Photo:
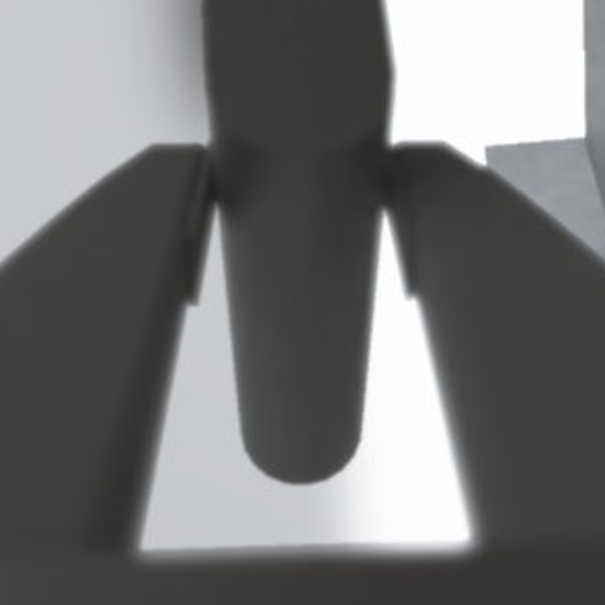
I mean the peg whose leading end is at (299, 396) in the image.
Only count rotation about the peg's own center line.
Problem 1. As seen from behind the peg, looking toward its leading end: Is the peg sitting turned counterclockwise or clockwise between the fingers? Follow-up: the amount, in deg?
3° counterclockwise
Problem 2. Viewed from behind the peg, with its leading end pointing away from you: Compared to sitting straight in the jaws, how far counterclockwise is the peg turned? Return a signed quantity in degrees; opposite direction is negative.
3
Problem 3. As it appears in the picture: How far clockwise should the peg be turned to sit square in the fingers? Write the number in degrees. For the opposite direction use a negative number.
3
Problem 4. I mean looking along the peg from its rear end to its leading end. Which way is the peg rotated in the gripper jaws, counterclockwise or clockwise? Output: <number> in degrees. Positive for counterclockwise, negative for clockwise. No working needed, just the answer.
3
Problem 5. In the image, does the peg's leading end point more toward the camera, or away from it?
Away
